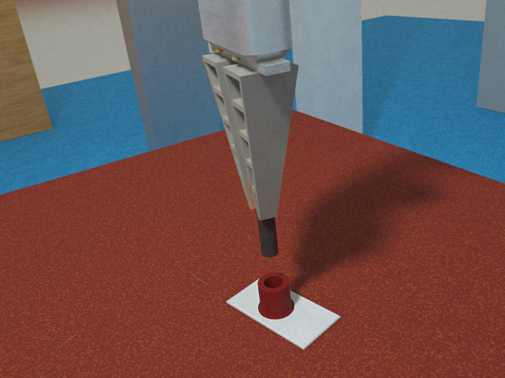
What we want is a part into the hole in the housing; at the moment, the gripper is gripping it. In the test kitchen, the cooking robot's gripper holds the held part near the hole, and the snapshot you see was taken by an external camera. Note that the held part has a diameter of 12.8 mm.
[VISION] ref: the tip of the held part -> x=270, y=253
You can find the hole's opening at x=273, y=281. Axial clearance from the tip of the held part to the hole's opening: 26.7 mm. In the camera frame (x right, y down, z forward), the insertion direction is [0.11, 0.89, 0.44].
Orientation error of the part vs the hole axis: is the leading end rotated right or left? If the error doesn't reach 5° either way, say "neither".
neither

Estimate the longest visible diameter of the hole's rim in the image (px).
20 px

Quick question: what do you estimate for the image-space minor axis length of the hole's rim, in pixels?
12 px

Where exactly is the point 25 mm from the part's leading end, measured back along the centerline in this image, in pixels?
x=266, y=224

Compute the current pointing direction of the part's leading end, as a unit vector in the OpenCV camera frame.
[0.11, 0.89, 0.43]

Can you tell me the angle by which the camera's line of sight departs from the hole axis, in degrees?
53.1°

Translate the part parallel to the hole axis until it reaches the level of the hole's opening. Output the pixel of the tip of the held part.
x=273, y=281
